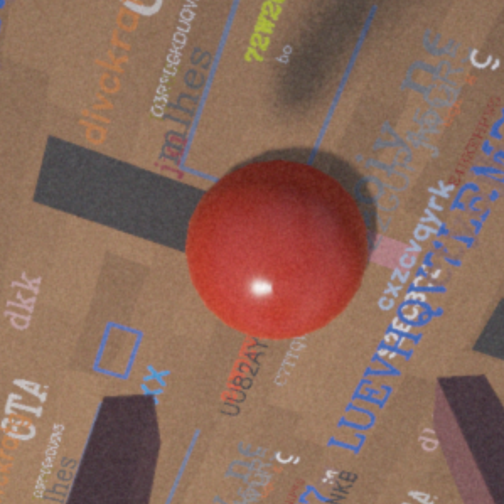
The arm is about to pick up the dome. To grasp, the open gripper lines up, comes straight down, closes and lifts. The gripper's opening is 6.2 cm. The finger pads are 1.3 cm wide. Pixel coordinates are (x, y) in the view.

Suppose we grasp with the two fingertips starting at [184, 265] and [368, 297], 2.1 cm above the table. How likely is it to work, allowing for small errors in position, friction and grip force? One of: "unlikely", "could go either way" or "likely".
unlikely
